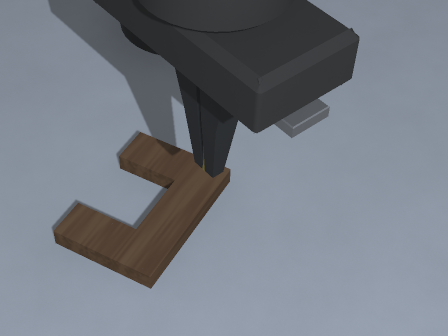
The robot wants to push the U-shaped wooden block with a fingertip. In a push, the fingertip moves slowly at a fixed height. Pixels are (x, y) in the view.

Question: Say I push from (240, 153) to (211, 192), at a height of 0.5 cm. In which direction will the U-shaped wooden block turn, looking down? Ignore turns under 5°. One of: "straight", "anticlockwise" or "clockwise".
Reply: clockwise
